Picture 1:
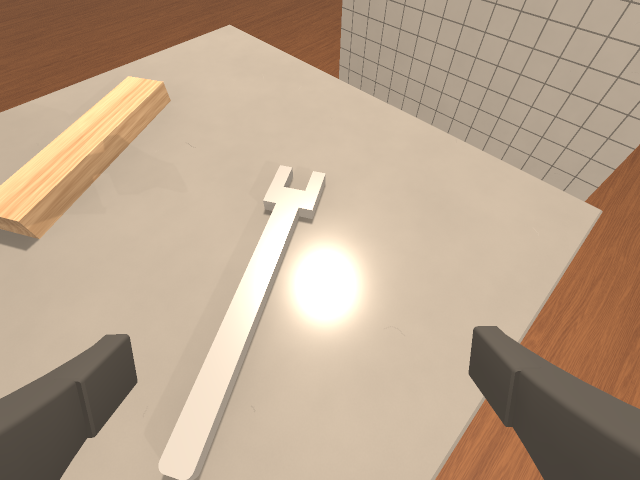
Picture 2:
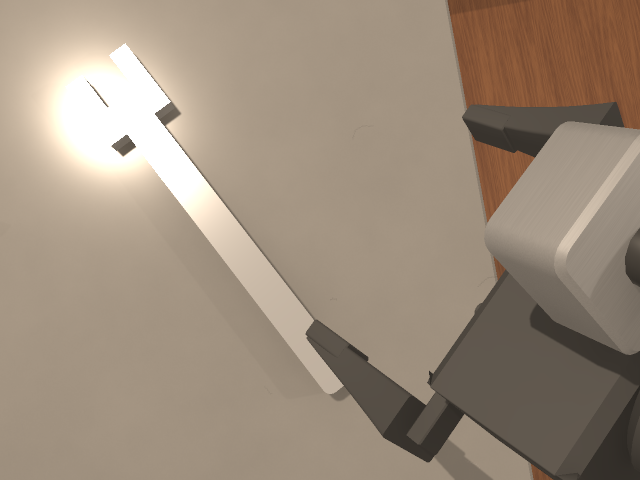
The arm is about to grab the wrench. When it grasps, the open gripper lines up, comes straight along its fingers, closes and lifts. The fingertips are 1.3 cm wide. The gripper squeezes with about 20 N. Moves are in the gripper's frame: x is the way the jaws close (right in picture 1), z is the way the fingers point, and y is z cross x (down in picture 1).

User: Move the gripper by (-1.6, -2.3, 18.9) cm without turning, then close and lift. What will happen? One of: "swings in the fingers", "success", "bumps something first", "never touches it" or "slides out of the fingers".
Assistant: swings in the fingers

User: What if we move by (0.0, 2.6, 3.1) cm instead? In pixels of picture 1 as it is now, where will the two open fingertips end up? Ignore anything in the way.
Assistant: (185, 369) and (428, 363)

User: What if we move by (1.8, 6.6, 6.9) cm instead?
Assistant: (254, 390) and (432, 385)

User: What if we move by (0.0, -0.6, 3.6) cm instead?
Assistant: (180, 289) and (428, 284)
